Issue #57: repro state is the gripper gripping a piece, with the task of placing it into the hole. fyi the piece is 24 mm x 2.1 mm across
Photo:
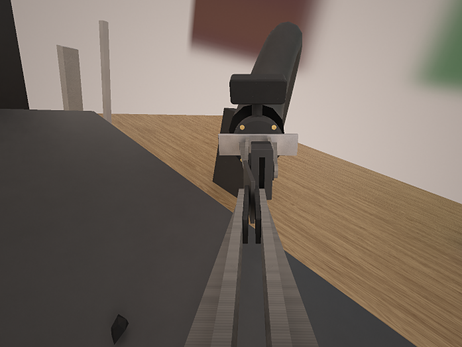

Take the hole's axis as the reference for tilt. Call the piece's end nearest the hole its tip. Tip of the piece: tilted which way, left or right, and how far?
9° to the left
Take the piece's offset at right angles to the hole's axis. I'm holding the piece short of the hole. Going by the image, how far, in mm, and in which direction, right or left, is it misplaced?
10.8 mm, left
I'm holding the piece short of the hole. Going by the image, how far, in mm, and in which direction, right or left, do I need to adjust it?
10.8 mm, right
